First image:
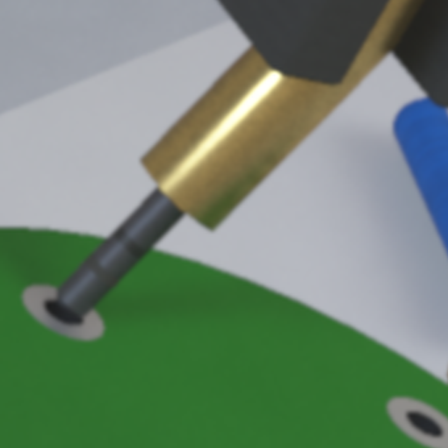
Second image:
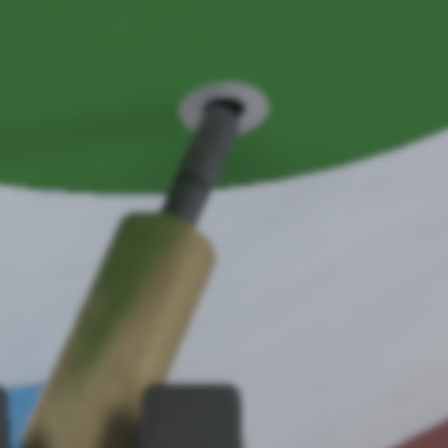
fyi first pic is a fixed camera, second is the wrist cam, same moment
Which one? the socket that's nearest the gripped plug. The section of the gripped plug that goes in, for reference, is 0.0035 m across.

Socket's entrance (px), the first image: (63, 312)
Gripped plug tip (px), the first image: (66, 307)
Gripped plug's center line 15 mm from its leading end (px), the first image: (185, 186)
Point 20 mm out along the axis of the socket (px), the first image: (160, 125)
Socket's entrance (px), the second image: (223, 109)
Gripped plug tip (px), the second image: (223, 115)
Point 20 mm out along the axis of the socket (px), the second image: (231, 310)
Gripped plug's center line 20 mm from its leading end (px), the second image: (141, 301)
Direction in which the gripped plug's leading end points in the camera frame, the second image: [0.37, -0.86, 0.34]
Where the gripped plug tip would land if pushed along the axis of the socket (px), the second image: (222, 109)
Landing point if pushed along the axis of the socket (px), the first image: (63, 312)

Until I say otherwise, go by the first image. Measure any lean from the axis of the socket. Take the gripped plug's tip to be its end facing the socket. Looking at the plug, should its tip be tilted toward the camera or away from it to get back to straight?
away

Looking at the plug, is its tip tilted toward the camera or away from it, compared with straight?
toward

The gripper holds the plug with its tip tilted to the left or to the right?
The tip is tilted to the left.

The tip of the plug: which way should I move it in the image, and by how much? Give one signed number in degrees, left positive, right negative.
-17°
